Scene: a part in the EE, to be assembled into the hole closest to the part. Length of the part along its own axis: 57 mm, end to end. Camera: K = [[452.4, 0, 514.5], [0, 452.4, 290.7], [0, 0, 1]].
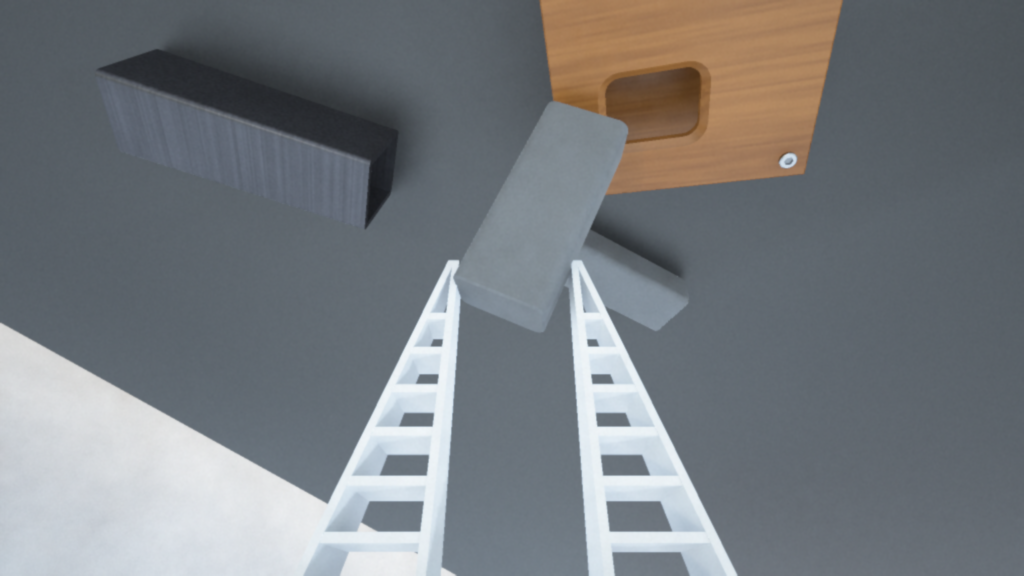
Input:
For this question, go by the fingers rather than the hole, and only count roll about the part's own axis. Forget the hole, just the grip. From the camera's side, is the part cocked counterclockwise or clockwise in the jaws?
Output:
counterclockwise
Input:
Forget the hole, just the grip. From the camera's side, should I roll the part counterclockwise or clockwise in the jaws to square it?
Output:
clockwise
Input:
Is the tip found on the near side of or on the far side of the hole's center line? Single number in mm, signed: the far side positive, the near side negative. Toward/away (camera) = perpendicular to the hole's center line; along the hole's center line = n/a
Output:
0.3
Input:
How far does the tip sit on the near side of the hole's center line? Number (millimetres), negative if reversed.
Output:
-0.3
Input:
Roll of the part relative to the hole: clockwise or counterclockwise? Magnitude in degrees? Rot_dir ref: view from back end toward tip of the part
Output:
clockwise, 16°
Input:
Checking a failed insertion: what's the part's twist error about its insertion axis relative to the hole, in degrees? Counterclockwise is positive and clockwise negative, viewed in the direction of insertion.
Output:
-16°
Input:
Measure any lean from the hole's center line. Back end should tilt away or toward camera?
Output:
toward
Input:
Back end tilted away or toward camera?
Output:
away
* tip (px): [585, 131]
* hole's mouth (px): [652, 110]
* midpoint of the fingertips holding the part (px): [514, 268]
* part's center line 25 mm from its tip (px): [551, 201]
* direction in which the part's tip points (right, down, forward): [0.41, -0.84, 0.34]
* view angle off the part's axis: 49°
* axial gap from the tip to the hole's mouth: 5.9 mm
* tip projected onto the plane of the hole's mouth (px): [585, 124]
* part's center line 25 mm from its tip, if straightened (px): [583, 171]
